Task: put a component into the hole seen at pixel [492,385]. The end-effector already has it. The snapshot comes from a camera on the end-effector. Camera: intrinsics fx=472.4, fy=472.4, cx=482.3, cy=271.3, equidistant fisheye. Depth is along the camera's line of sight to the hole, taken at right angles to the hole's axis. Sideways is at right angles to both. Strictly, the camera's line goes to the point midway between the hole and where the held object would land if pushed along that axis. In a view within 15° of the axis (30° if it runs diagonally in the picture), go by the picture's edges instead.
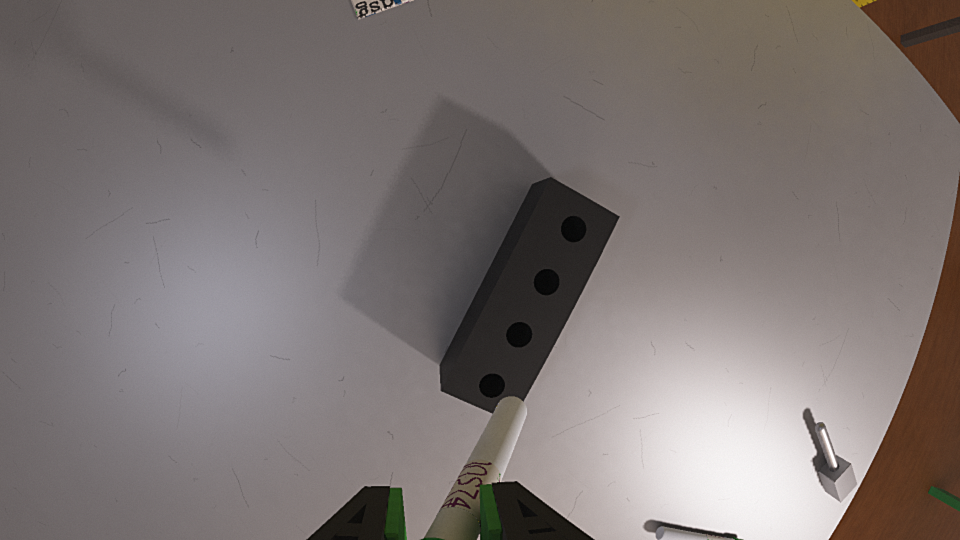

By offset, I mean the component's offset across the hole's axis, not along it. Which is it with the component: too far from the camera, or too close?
Too close to the camera, 8.9 mm.

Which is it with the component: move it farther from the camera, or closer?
Move it farther from the camera, 8.9 mm.

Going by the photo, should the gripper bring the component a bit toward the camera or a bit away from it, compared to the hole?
A bit away from the camera, 8.9 mm.

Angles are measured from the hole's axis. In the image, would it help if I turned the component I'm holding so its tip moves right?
No

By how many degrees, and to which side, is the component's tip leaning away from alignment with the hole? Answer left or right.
20 degrees, right
